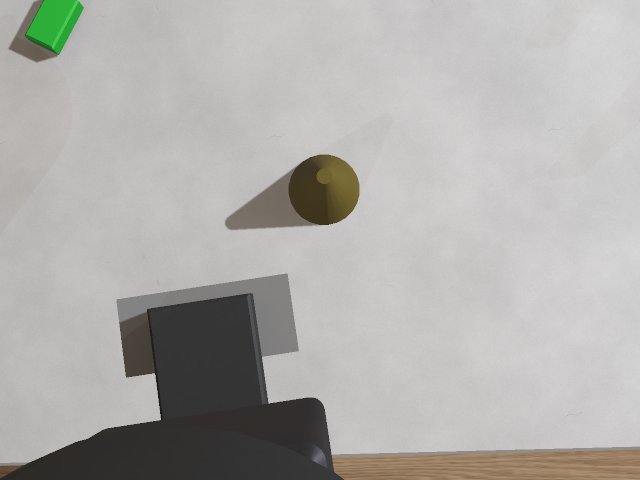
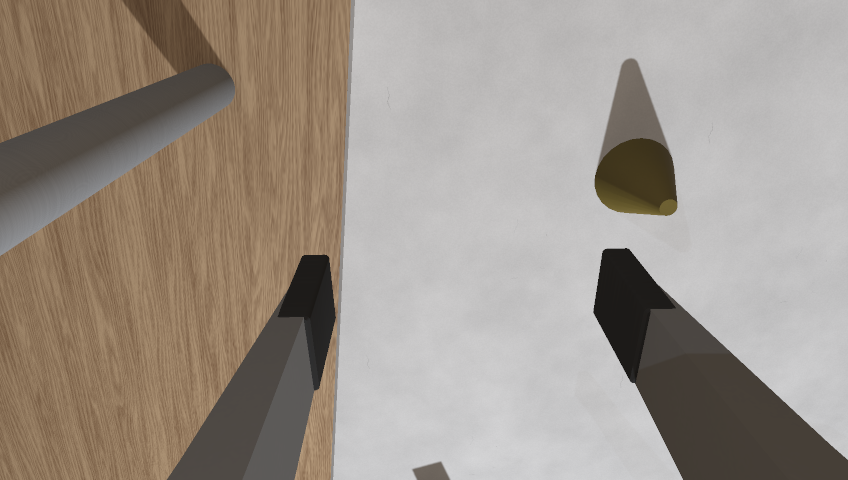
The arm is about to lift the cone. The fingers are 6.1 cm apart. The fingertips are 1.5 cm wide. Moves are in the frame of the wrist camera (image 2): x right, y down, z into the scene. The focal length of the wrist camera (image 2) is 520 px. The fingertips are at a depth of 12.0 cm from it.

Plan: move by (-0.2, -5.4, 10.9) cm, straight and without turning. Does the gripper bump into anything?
No

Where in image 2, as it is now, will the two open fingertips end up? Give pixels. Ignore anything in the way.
(372, 141) and (510, 139)

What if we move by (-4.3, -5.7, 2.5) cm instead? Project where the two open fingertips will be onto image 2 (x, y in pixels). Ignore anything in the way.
(195, 75) and (414, 71)

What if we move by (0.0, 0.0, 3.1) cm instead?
(351, 277) and (561, 273)
